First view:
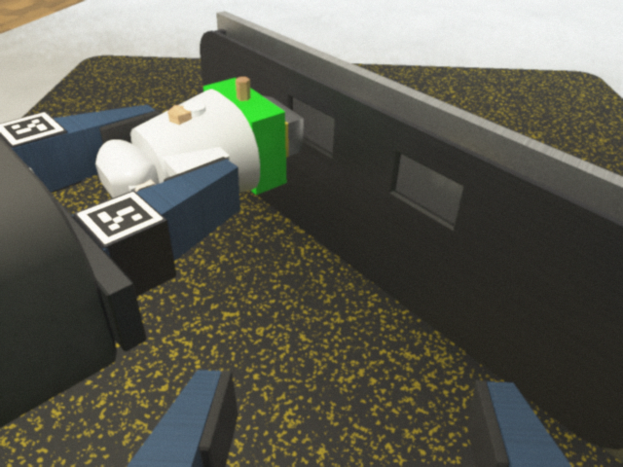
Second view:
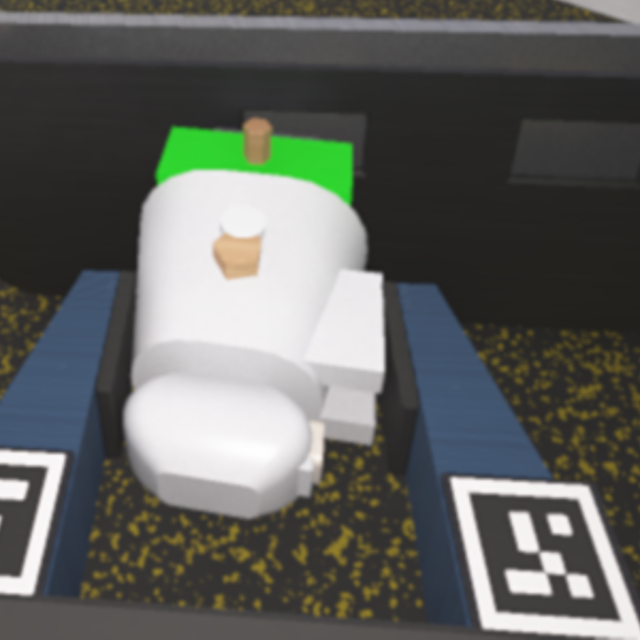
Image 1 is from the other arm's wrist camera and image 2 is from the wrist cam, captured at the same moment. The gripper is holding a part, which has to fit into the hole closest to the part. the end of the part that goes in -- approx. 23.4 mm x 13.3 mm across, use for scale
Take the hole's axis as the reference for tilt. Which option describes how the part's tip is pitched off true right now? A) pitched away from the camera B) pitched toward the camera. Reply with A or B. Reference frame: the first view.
B
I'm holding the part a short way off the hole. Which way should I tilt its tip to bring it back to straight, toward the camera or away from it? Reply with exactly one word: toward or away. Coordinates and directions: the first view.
away
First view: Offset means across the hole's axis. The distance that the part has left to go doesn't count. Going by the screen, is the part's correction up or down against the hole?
The correction is down on the screen.
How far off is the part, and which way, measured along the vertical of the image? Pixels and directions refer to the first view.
4.3 mm toward the top
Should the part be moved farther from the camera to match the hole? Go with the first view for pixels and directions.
No
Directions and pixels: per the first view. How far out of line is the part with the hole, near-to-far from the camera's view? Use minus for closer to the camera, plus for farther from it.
+6.2 mm
